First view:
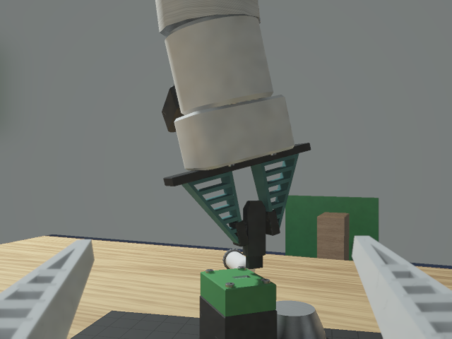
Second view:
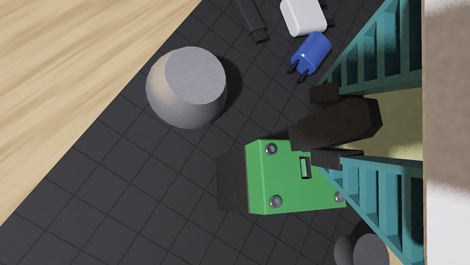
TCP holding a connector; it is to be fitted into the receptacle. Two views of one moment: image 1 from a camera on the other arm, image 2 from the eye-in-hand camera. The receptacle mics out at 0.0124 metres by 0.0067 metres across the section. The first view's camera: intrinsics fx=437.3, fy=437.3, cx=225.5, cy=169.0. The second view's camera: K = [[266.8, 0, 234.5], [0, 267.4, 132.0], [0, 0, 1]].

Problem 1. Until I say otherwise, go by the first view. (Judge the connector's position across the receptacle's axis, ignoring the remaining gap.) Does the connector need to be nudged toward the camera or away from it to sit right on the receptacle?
Toward it
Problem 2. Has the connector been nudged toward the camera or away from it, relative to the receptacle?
Away from it
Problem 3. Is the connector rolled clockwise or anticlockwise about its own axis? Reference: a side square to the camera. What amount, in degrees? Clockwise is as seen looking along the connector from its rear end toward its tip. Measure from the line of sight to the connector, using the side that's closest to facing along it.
Can't tell exactly from this view: somewhere between 6° anticlockwise and 36° anticlockwise. I'd look again from closer, or from another side.
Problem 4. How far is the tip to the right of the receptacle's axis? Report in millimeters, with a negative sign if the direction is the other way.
9.4
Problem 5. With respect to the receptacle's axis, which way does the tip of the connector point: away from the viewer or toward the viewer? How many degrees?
0°
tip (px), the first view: [254, 267]
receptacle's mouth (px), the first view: [241, 277]
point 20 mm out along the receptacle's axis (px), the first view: [241, 249]
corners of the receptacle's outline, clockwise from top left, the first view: [231, 276], [247, 275], [251, 277], [235, 278]
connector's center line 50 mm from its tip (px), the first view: [254, 201]
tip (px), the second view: [294, 140]
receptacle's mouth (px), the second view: [305, 167]
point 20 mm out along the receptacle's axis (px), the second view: [331, 162]
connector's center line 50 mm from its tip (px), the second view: [374, 112]
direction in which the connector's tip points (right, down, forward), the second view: [-0.37, 0.22, 0.90]
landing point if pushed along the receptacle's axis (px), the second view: [290, 141]
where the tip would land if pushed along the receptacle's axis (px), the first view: [254, 272]
